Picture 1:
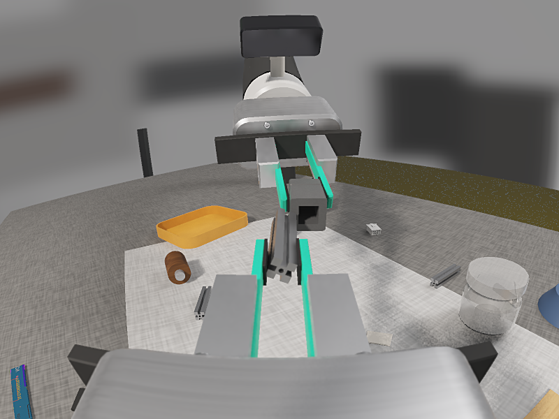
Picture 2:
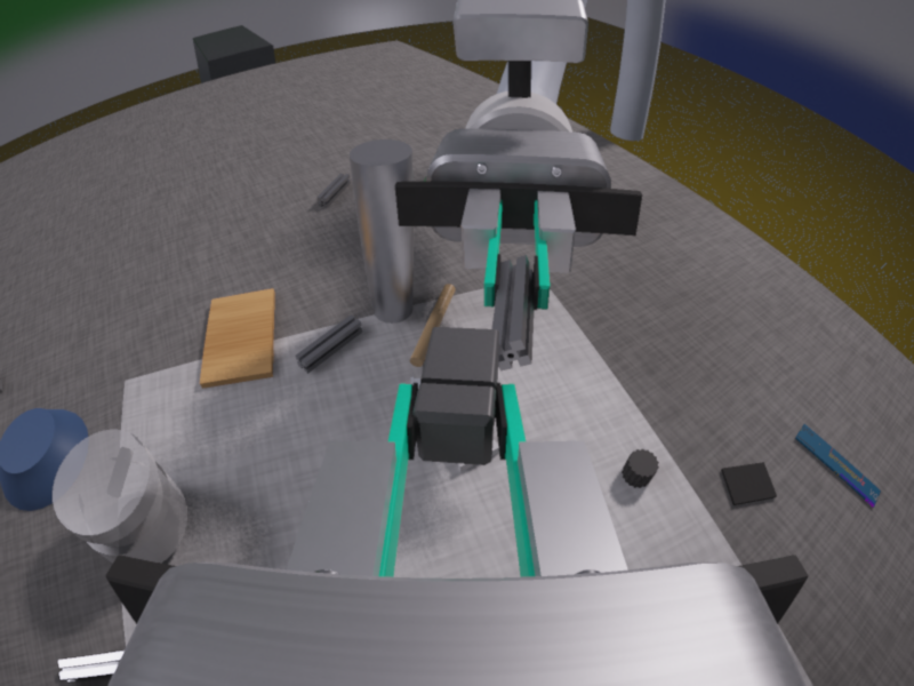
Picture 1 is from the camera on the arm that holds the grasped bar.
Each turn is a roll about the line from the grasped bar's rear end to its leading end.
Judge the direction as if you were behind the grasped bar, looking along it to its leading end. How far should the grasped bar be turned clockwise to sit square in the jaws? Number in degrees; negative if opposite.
-22

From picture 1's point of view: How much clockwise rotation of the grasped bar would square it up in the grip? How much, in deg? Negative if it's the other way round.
-22

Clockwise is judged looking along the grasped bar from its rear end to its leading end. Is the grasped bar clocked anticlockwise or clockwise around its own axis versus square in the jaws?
Clockwise

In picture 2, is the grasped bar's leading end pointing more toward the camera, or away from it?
Toward
